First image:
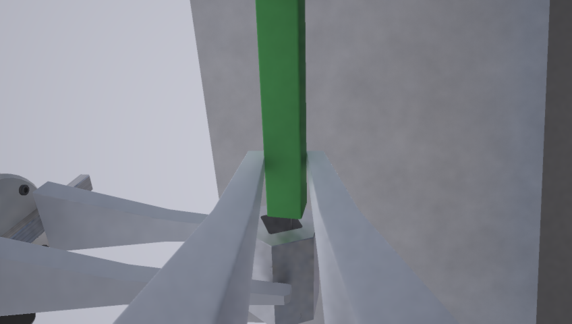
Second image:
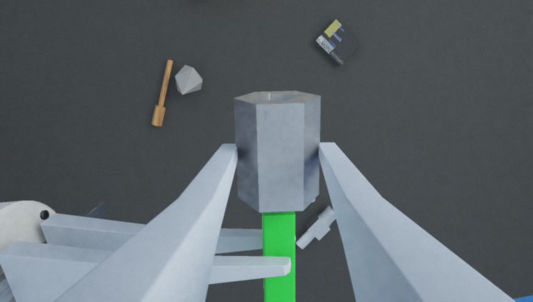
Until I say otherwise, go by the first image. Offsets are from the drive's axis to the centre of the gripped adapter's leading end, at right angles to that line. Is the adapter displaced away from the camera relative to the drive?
Yes

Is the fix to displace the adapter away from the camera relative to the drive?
No

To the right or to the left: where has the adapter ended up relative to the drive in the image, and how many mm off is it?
To the left, 2.5 mm

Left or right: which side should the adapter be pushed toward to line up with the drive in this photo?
right
